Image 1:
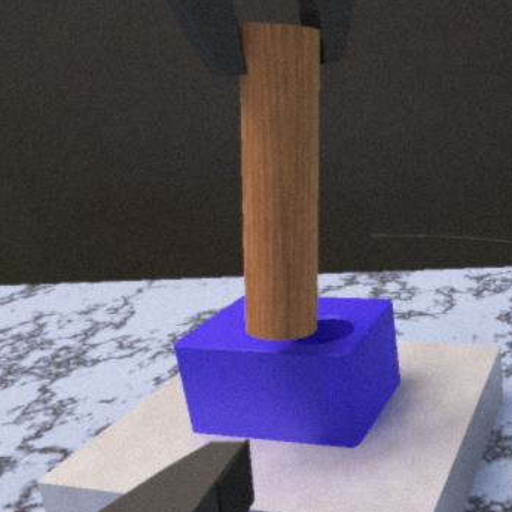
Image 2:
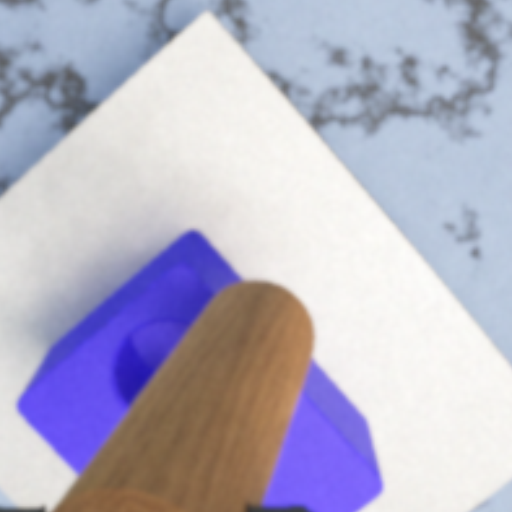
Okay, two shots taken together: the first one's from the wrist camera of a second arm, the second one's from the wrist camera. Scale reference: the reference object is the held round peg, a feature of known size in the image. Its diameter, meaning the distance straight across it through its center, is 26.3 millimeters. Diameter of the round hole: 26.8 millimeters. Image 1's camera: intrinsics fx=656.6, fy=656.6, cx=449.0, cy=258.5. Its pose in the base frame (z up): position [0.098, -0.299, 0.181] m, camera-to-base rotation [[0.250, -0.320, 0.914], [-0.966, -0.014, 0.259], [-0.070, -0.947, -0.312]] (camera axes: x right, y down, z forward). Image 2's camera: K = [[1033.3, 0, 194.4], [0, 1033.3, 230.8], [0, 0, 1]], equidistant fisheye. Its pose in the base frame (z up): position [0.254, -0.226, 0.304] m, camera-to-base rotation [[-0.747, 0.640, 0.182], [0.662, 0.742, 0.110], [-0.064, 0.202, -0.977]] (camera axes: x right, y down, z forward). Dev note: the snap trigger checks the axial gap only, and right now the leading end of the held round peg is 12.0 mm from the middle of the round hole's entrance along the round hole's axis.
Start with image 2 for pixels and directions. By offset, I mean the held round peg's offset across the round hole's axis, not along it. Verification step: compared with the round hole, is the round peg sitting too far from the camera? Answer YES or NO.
NO
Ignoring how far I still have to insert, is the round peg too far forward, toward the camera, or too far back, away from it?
It's too far forward.
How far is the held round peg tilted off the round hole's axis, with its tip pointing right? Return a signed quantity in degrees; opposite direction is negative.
8
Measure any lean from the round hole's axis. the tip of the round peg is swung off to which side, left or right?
right
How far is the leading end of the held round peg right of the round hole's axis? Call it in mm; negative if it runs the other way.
18.8
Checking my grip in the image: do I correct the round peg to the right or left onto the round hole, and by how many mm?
Left, 18.8 mm
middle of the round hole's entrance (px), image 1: (322, 329)
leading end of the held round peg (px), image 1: (281, 327)
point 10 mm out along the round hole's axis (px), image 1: (318, 307)
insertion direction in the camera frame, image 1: [0.07, 0.95, 0.31]
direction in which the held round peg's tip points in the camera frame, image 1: [-0.05, 0.97, 0.24]
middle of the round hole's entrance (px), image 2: (169, 376)
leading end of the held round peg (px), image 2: (257, 335)
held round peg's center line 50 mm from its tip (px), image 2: (214, 417)
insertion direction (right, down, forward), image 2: [0.06, -0.20, 0.98]
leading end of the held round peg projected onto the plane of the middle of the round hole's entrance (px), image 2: (258, 320)
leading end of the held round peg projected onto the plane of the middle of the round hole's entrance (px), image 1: (286, 356)
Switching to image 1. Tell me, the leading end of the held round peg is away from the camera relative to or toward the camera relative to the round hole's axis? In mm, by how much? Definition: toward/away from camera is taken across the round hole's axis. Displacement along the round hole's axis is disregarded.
toward, 20.2 mm
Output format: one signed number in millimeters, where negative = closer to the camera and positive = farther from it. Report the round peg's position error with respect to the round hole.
-20.2
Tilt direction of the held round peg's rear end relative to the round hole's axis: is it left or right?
right
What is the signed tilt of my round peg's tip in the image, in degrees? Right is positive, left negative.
-8°
